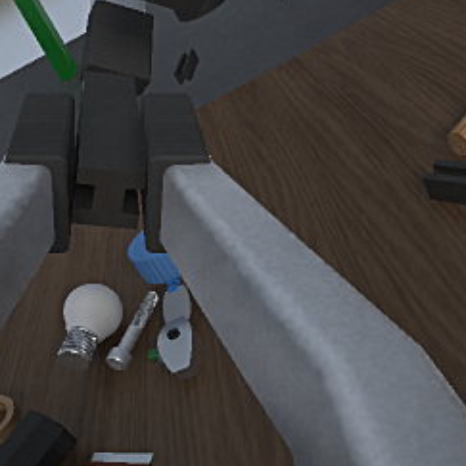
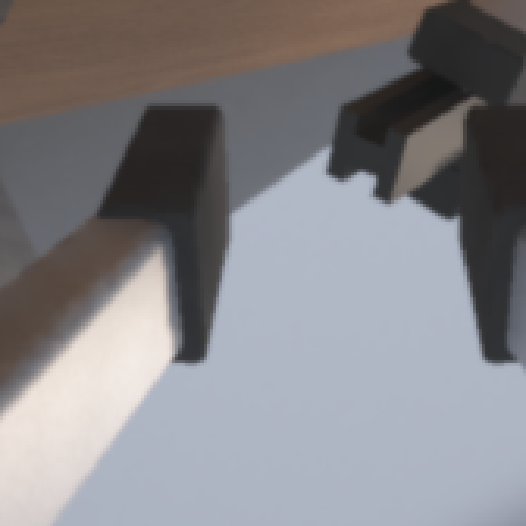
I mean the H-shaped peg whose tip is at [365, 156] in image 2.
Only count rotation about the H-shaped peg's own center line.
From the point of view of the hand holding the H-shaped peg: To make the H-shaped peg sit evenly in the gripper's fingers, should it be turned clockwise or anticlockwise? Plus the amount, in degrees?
anticlockwise, 7.5°
